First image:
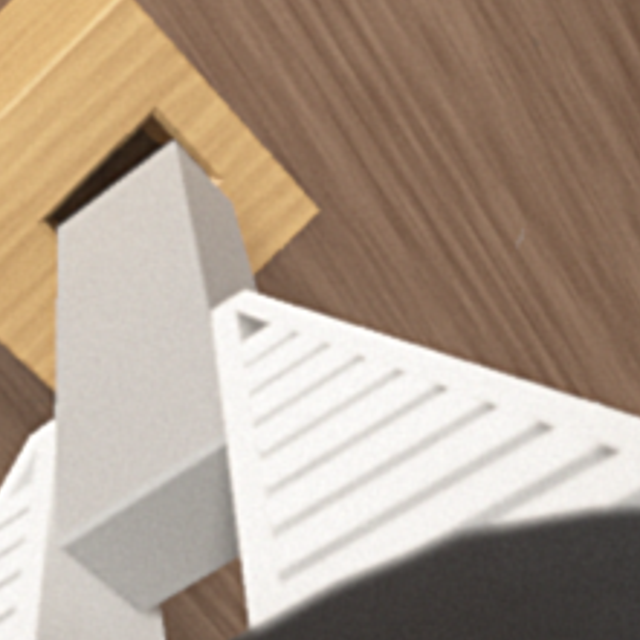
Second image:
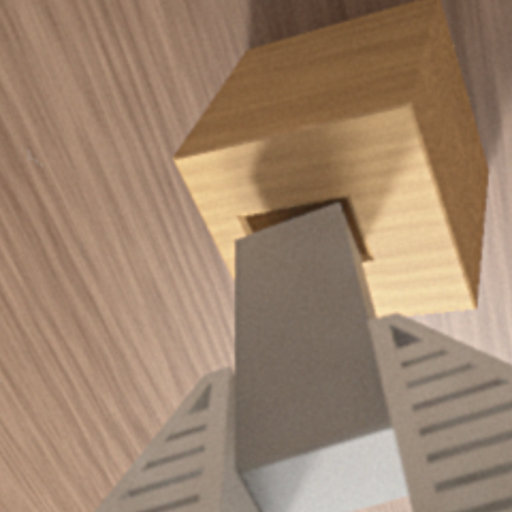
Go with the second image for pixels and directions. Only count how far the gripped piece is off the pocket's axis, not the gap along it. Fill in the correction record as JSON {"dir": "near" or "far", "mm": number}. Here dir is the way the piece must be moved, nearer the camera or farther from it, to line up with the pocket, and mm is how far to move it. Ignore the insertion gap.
{"dir": "far", "mm": 0.8}
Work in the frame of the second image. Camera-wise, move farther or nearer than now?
Farther
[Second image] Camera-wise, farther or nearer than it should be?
Nearer
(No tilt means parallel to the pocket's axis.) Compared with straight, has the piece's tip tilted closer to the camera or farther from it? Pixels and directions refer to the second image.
Farther from the camera.
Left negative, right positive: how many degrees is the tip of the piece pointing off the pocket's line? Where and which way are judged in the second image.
-14°
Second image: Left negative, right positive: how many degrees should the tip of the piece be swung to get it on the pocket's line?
14°
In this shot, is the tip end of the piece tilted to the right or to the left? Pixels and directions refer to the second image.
It's tilted to the left.
